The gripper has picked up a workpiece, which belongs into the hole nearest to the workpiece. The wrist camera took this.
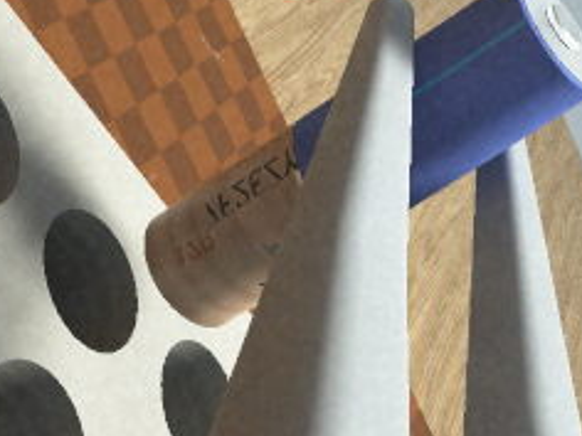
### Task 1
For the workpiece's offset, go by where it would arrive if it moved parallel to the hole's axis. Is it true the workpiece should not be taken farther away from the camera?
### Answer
Yes

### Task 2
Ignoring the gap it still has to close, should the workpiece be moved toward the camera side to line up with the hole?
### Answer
Yes

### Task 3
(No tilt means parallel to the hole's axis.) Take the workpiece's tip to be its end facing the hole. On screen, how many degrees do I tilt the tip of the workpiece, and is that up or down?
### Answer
11°, up

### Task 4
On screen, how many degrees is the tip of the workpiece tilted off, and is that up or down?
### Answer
11°, down

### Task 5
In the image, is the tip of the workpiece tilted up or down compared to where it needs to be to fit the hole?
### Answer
down

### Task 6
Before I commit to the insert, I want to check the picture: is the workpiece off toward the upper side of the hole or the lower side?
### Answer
It's off toward the lower side in the picture.

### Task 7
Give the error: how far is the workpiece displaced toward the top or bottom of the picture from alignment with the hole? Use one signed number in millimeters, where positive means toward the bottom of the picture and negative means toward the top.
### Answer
+3.5 mm

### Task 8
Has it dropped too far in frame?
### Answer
Yes

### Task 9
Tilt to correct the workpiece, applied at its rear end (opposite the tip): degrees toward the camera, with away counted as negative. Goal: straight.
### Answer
-6°

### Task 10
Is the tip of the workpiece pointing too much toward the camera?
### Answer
No
